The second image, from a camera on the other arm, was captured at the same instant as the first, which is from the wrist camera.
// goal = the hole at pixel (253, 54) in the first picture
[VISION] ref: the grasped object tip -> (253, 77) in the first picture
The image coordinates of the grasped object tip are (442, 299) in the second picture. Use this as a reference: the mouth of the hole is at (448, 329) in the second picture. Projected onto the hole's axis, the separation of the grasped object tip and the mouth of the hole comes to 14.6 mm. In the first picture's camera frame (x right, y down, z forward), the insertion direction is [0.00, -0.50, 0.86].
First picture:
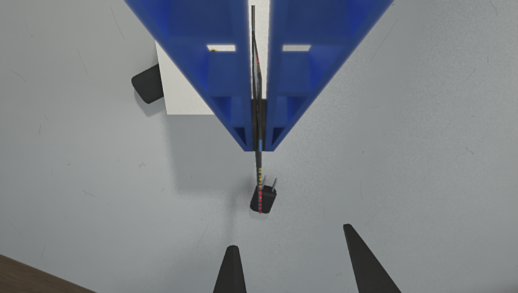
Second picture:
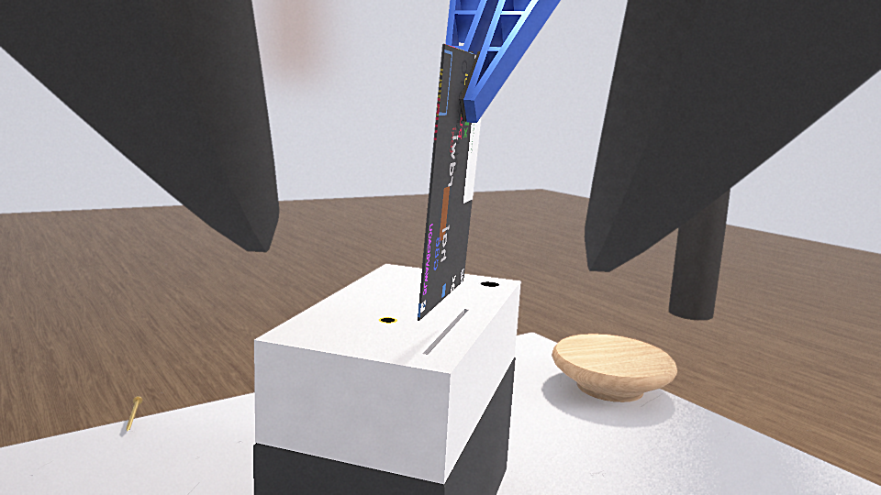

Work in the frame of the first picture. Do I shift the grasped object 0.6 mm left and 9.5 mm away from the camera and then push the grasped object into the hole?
Not yet. That move goes the wrong way. Tilt the grasped object's tail end 2° left, pivoting on its leading end. Move the grasped object 0.6 mm left and 9.5 mm towards the camera. Then slide it straight in.
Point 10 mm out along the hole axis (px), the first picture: (253, 59)
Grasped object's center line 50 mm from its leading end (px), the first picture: (256, 112)
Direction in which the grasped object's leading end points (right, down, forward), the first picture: [-0.04, -0.50, 0.86]
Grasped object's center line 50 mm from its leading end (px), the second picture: (456, 160)
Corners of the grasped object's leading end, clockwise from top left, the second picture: (418, 319), (460, 282), (462, 282), (421, 320)
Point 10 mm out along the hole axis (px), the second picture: (449, 304)
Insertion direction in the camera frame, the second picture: [-0.05, 0.98, 0.22]
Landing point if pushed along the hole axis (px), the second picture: (440, 337)
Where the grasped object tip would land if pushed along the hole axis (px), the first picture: (253, 70)
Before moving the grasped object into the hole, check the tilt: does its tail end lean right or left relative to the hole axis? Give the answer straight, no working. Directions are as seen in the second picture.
Right
